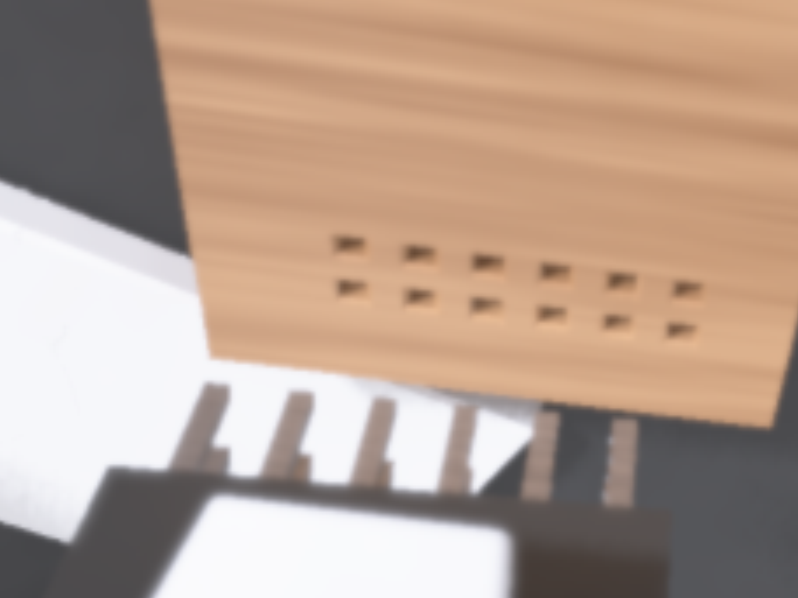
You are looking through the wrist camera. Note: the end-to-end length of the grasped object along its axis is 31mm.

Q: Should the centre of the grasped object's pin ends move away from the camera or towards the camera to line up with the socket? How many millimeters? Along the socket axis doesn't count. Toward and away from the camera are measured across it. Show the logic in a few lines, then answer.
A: Leading end at (423, 441), socket at (521, 293)
Gap along the axis ≈ 20.5 mm
Pushed straight in, it lands at (479, 215)
Its miss has a component of 67.7 px towards the camera
Scale that way ≈ 8.66 px/mm
Offset = 67.7 / 8.66 = 7.8 mm
Answer: 7.8 mm away
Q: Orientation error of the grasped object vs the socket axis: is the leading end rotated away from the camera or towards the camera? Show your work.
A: Leading end at (423, 441)
10 mm back along its center line: (398, 545)
If it were straight, that would be at (391, 574)
The difference has a component of 23.9 px towards the camera
At about 8.58 px/mm, that's 23.9 / 8.58 = 2.8 mm
Its back end leans asin(2.8 / 10) = 16° that way, so its leading end points away from the camera
Answer: Away
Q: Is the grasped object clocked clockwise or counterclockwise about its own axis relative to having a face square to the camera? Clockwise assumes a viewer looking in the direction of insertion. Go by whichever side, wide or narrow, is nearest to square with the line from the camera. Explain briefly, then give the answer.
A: Across its leading end, its midline runs from (205, 422) to (632, 459)
Square to the camera, that would run from (207, 399) to (627, 480)
So it's rolled about 8° counterclockwise
Answer: Counterclockwise
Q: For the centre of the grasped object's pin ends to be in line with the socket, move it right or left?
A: Right
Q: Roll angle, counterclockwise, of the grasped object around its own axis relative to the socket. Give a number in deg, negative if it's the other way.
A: 0
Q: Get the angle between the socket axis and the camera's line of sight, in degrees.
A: 50
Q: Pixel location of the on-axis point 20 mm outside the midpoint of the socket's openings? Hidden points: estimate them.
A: (475, 510)
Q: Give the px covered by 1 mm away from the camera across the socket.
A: 8.3
